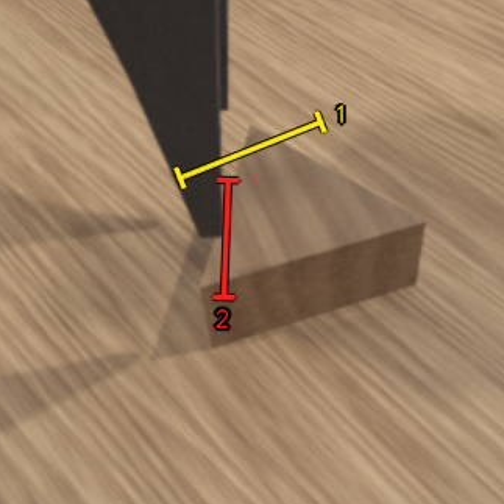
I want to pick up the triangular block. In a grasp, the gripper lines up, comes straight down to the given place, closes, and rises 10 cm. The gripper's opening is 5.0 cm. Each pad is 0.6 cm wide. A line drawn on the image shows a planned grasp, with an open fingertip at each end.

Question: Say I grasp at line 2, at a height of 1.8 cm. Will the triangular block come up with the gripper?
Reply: No
